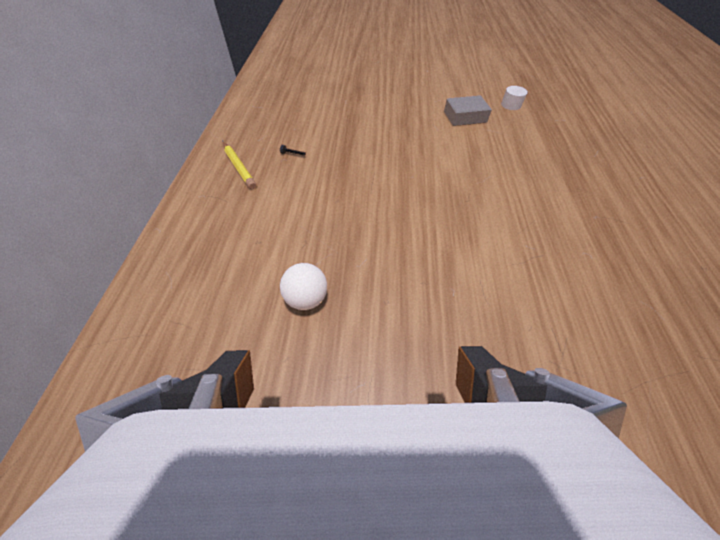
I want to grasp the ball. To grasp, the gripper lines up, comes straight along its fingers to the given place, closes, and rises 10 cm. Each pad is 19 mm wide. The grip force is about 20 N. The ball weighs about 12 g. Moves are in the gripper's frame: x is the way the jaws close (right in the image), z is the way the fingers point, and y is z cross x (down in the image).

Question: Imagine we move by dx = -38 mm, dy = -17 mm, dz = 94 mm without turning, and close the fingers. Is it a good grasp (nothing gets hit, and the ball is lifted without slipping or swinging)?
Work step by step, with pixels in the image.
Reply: Open fingertips: (235, 273) and (361, 271)
Their height above the table: 29 mm
Way in: clear.
The fingers overlap it by 12 mm from their tips.
Width at the pads: 30 mm
Once gripped, the pads press on it about 20° from head-on.
Weight: about 12 g
Center of mass: (303, 286)
The pads can hold that.
Answer: Yes

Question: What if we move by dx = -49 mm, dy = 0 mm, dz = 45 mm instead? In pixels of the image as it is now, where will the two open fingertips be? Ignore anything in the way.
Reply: (187, 325) and (344, 323)

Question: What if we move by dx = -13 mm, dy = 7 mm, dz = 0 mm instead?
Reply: (223, 384) and (425, 379)

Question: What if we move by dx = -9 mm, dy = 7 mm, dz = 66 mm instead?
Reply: (271, 319) and (409, 317)

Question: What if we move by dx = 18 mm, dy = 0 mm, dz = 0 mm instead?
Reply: (295, 369) and (498, 365)
